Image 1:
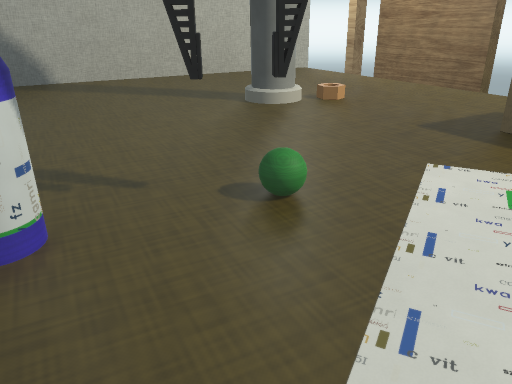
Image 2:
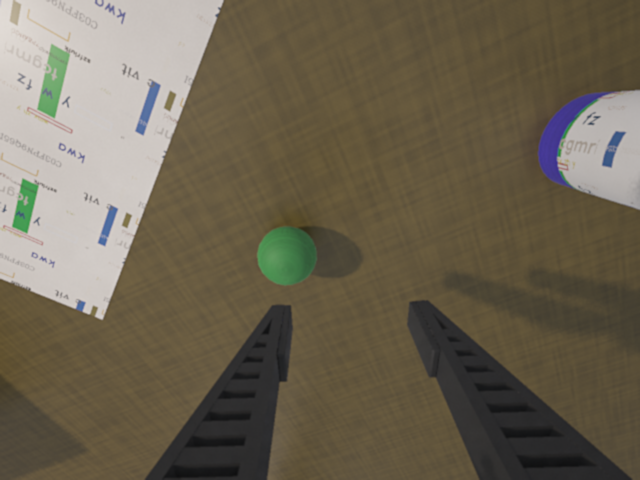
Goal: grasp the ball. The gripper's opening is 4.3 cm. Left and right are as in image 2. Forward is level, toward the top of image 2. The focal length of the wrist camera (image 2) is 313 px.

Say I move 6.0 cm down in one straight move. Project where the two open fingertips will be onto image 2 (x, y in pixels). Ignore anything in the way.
[300, 249] and [378, 247]

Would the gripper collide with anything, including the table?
Yes.
